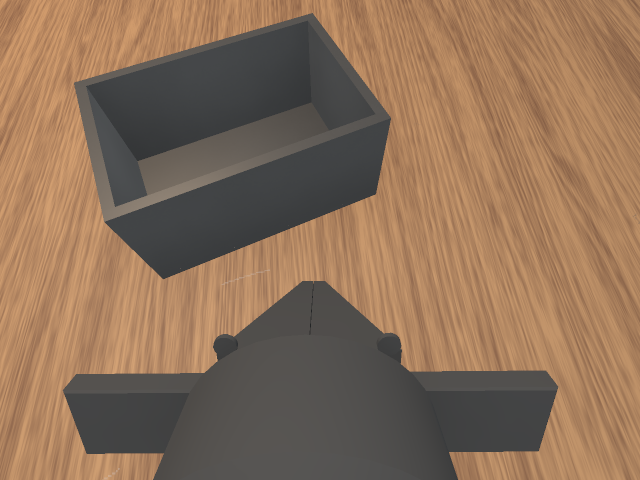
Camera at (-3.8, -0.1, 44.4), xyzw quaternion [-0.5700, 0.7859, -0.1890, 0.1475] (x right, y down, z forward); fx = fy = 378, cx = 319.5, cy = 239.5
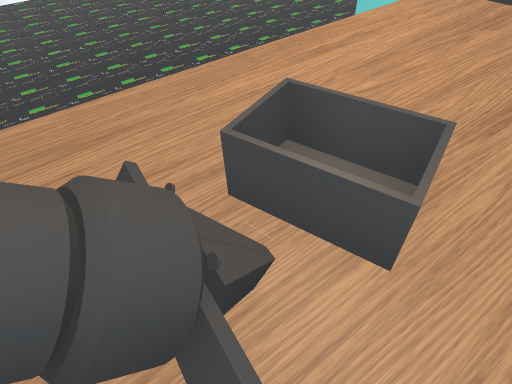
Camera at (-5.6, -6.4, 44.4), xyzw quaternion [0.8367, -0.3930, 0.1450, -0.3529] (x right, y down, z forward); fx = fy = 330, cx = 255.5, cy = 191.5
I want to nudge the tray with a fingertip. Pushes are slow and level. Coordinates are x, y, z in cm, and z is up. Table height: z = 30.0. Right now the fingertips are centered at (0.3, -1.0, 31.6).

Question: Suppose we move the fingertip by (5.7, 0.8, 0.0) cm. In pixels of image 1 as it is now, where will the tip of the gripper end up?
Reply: (255, 182)

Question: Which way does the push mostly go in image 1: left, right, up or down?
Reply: up

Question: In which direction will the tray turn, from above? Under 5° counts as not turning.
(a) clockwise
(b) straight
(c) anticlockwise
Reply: b
